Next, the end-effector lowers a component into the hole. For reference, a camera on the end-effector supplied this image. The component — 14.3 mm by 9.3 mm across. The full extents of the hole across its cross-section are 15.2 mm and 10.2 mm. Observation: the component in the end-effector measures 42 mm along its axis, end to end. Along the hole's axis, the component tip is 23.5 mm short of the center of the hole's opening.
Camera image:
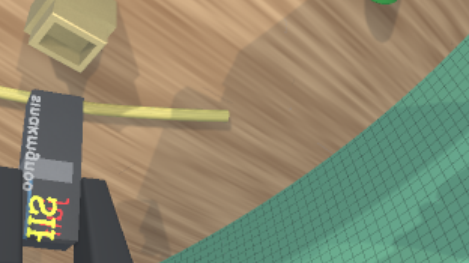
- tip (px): (54, 99)
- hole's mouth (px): (67, 44)
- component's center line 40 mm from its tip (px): (43, 239)
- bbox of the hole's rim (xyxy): [37, 22, 96, 66]
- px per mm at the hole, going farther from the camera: 2.5
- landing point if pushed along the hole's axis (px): (62, 49)
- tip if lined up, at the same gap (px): (59, 95)
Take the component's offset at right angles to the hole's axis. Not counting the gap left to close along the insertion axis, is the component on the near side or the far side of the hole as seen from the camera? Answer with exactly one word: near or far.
far
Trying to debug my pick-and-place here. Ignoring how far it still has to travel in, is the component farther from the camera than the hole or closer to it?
Farther
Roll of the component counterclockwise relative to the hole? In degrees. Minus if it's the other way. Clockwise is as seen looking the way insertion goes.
17
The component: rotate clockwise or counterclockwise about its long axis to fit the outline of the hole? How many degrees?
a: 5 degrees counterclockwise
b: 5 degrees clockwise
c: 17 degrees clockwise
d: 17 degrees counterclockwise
c
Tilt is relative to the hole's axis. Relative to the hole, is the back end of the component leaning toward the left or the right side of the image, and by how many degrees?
Toward the right side, 5 degrees
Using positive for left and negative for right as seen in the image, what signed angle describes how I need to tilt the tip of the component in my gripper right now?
-5°
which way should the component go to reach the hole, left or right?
right
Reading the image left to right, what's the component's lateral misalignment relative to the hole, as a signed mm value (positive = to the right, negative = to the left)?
-1 mm
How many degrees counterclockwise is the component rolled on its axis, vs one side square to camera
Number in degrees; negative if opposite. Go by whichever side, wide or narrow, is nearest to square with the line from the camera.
-11
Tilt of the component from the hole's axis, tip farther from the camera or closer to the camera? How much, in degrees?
closer, 17 degrees
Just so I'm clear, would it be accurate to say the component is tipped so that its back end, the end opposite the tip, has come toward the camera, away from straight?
No
